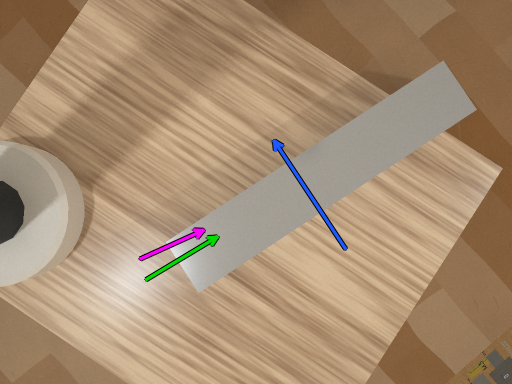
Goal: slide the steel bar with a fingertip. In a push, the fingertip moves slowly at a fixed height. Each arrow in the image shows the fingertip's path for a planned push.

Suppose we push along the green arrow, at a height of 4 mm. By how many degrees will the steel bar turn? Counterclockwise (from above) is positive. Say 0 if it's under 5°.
0
